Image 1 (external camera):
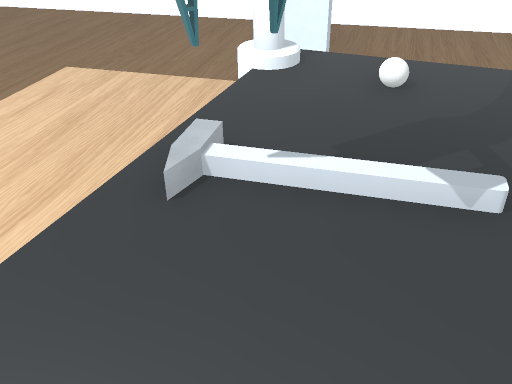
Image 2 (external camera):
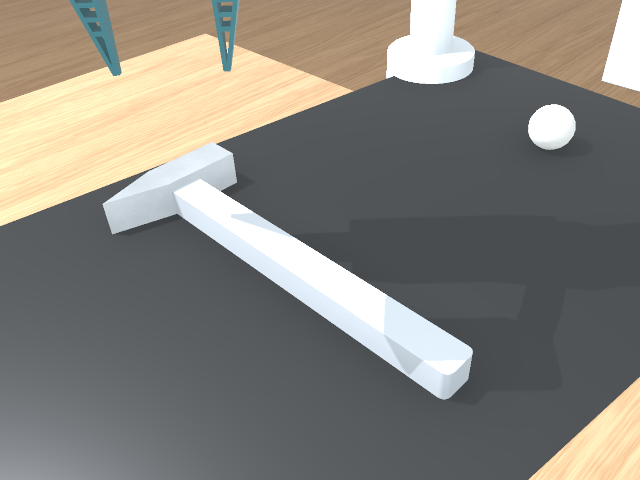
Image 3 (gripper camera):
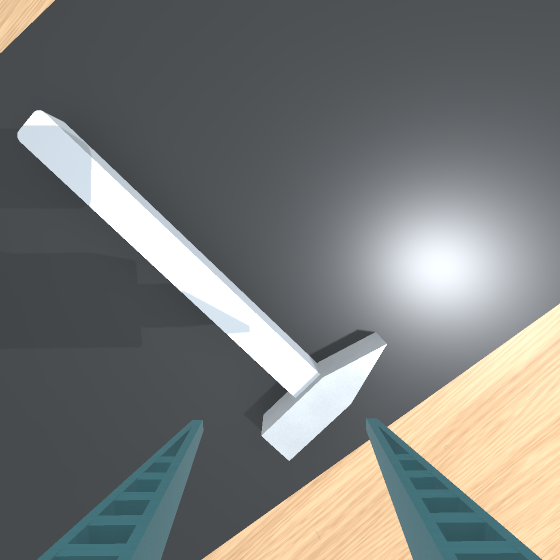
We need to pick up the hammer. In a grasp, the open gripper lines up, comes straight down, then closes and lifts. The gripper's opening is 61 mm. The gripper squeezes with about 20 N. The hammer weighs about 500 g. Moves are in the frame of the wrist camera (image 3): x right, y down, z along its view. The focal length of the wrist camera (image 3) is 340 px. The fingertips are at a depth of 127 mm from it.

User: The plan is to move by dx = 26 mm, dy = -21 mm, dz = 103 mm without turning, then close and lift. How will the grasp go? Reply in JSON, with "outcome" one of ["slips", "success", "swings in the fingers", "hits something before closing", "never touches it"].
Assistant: {"outcome": "hits something before closing"}

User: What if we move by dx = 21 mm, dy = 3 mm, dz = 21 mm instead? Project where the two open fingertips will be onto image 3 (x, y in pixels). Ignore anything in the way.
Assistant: [261, 412] and [401, 411]

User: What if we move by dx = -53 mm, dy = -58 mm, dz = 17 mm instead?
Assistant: [88, 272] and [231, 270]

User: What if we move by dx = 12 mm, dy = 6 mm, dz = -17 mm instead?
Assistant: [227, 464] and [414, 463]
